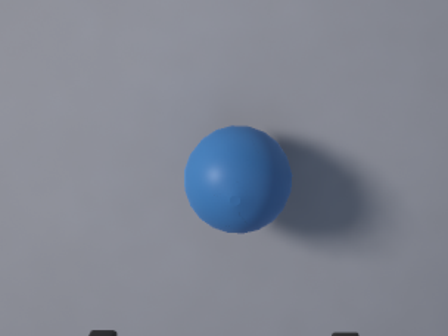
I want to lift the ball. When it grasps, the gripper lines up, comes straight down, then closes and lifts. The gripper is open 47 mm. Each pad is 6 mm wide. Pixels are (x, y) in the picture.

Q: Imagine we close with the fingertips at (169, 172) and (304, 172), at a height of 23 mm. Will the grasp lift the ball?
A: Yes
